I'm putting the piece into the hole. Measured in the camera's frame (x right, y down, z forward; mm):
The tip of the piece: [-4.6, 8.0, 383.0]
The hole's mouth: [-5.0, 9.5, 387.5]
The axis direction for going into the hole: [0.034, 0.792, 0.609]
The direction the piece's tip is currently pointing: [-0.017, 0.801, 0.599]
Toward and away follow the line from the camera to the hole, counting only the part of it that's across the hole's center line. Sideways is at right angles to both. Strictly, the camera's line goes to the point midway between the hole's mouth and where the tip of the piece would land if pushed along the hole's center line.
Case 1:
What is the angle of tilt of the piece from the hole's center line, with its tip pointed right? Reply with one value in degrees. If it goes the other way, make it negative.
-3
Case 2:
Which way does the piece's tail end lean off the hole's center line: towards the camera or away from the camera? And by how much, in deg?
away, 1°
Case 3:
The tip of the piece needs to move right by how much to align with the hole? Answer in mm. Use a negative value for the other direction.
-0.5
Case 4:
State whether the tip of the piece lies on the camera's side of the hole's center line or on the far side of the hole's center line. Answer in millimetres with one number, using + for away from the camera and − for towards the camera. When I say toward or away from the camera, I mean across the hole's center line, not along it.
-2.7
